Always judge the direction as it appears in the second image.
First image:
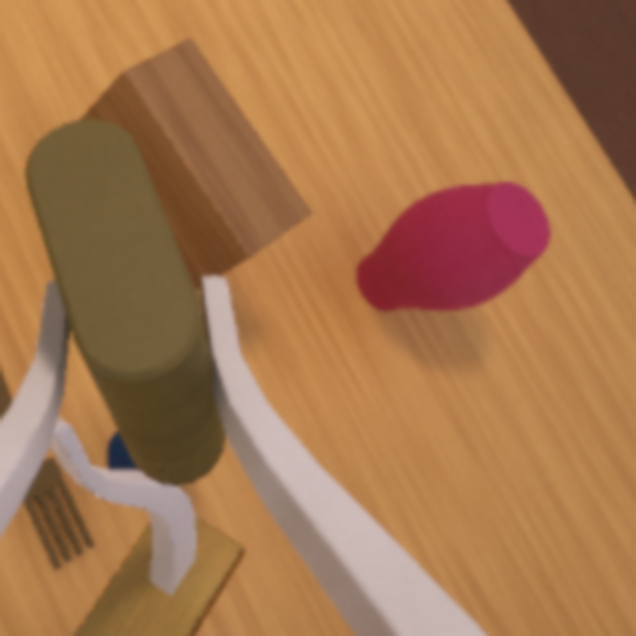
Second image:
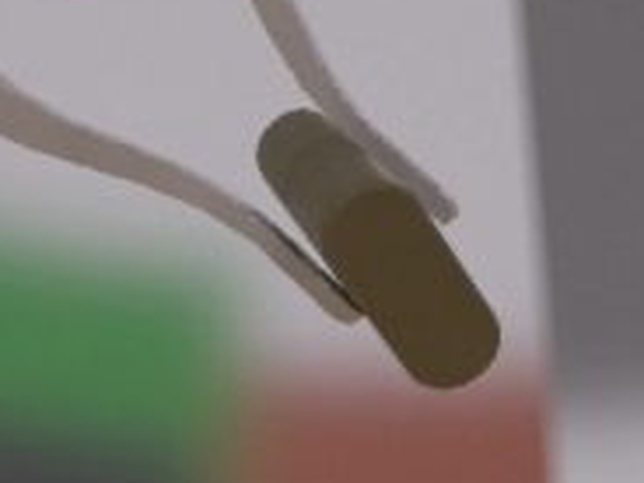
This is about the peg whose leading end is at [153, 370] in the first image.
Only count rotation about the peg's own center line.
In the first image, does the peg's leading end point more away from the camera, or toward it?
Away
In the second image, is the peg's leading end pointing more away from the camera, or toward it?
Toward
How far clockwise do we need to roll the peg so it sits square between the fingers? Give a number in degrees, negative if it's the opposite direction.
-17
